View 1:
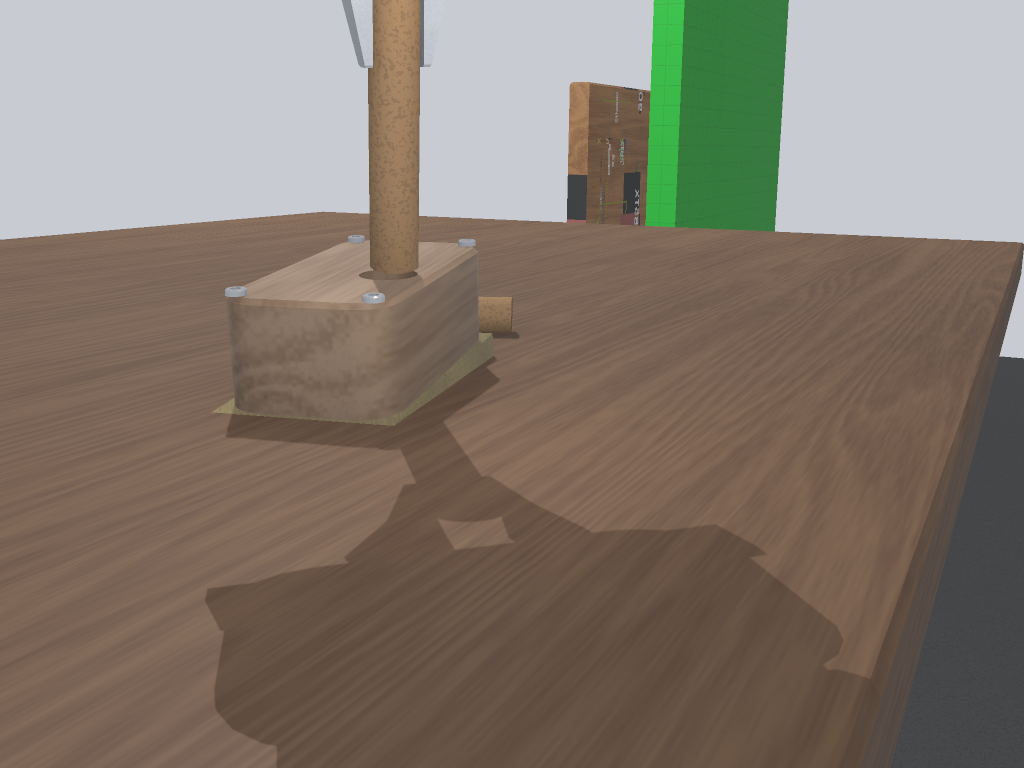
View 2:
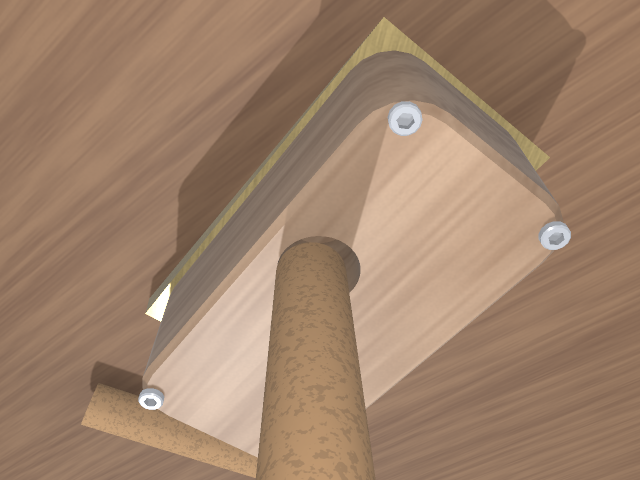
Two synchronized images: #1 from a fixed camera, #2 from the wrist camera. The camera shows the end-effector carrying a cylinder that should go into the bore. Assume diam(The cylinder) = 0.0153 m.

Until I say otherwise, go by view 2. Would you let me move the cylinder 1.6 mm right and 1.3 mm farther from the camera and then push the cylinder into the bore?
No. Tilt the cylinder's rear end 10° farther from the camera, pivoting on its tip. Then make that move, and slide it straight in.
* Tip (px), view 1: [394, 265]
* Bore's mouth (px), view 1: [388, 274]
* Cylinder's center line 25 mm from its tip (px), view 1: [394, 188]
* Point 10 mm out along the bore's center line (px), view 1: [387, 243]
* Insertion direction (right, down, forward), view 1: [0.01, 0.96, 0.29]
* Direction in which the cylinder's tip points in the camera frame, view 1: [-0.04, 0.90, 0.44]
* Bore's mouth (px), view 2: [318, 271]
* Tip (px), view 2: [311, 274]
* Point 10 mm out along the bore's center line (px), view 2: [318, 299]
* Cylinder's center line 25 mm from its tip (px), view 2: [312, 338]
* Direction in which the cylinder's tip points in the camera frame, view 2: [-0.02, -0.40, 0.91]
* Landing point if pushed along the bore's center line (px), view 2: [311, 266]
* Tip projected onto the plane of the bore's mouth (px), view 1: [394, 274]

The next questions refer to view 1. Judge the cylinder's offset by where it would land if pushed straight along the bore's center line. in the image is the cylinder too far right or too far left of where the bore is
too far right

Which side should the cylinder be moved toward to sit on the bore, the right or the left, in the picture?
left
